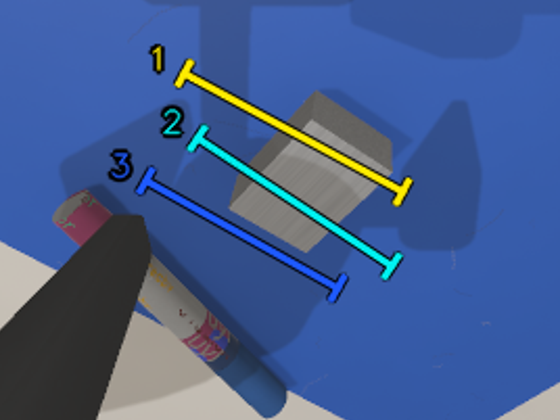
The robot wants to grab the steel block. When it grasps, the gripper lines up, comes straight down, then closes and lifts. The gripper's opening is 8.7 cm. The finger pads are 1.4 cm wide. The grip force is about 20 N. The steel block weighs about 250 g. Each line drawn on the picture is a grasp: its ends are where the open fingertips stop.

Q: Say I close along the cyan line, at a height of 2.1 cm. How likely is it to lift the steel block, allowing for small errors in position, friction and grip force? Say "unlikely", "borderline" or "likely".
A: unlikely
